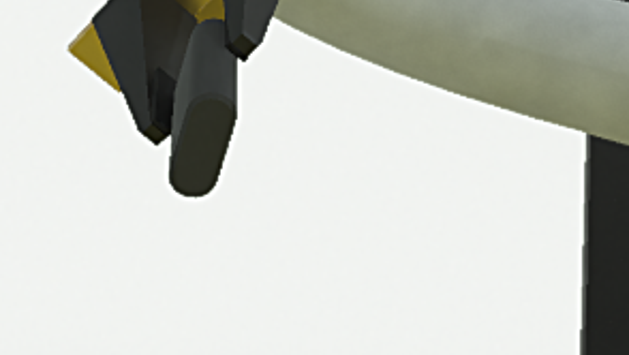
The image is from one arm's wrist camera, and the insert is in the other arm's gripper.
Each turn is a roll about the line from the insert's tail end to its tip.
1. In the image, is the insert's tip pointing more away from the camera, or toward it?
Toward
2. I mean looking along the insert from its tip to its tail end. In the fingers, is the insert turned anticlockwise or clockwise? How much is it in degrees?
28° anticlockwise
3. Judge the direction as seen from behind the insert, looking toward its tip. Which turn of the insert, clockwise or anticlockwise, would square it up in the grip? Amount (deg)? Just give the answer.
28° anticlockwise
